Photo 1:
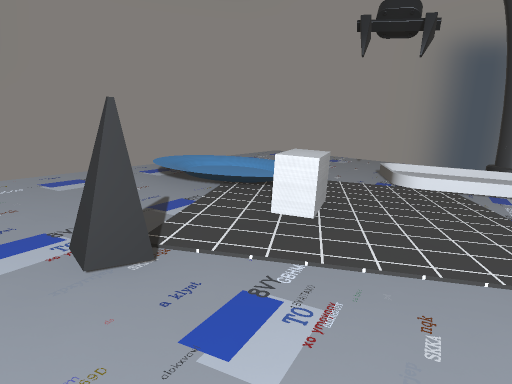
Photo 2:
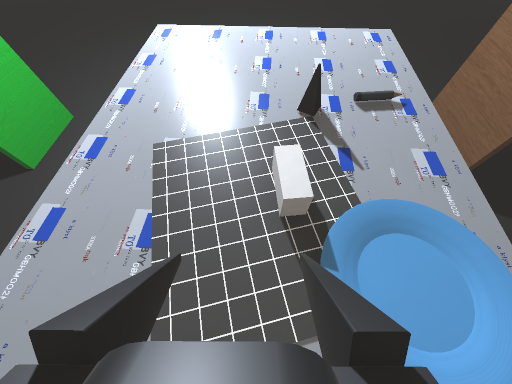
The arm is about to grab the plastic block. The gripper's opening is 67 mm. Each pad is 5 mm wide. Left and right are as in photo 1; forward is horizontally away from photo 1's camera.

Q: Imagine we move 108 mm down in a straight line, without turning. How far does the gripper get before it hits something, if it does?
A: All the way
